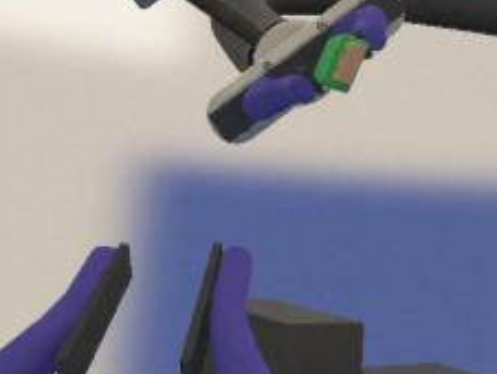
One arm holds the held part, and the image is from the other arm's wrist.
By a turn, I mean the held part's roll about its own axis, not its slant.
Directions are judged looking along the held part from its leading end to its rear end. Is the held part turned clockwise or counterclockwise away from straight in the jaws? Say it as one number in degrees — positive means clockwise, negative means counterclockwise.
-30.2
